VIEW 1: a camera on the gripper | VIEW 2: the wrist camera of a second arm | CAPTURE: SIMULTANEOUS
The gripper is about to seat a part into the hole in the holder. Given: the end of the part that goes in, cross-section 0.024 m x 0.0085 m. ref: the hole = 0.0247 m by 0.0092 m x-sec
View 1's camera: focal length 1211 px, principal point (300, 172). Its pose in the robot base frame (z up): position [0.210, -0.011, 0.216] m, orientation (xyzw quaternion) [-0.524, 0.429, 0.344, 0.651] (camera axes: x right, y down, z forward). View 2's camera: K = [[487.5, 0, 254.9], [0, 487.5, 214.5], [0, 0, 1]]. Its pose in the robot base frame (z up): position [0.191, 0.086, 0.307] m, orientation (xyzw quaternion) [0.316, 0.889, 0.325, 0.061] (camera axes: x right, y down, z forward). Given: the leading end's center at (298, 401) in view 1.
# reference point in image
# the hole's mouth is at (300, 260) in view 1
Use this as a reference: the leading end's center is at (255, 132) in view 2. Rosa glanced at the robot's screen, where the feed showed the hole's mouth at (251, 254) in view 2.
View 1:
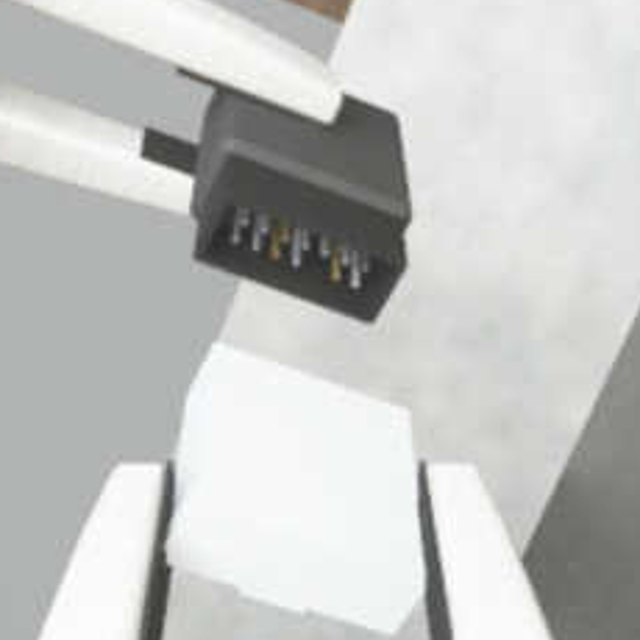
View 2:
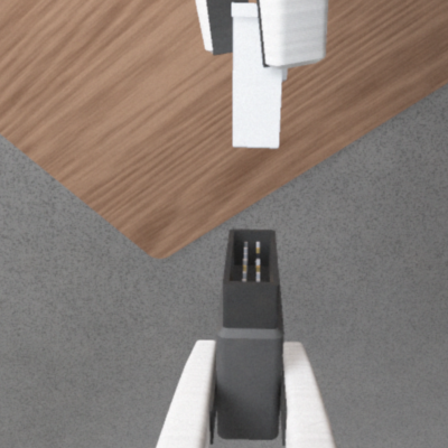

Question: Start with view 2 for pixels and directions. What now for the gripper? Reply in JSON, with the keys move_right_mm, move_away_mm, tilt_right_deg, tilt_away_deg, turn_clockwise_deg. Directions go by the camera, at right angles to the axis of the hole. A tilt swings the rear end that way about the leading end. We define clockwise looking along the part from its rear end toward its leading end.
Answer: {"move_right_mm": -0.3, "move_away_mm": 0.0, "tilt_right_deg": 0, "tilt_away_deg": 0, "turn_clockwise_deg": 0}

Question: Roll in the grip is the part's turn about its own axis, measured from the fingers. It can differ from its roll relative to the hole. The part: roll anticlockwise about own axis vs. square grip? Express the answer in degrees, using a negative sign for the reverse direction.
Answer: -24
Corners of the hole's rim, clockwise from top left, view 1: (229, 201), (397, 266), (368, 316), (203, 255)
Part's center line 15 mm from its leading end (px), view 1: (296, 497)
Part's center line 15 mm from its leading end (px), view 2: (257, 57)
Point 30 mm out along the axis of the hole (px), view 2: (254, 125)
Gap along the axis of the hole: 28.5 mm
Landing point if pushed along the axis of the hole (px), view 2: (253, 254)
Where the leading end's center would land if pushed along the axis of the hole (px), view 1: (299, 262)
